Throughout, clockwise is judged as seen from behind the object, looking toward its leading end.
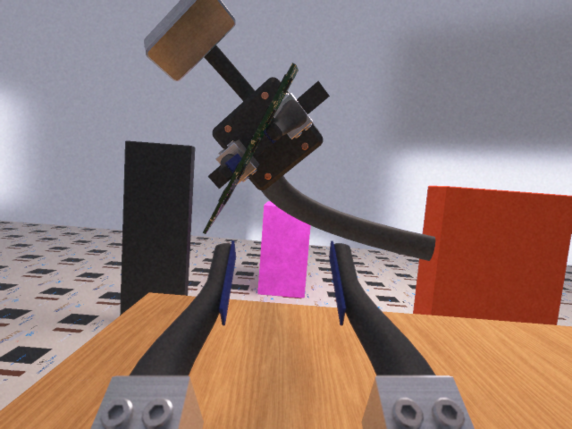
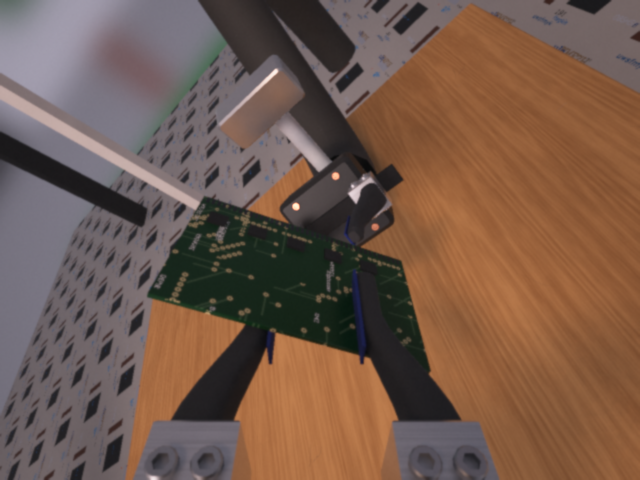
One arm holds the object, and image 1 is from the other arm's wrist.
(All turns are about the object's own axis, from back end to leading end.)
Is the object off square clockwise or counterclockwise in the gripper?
clockwise
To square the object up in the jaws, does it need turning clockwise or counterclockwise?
counterclockwise
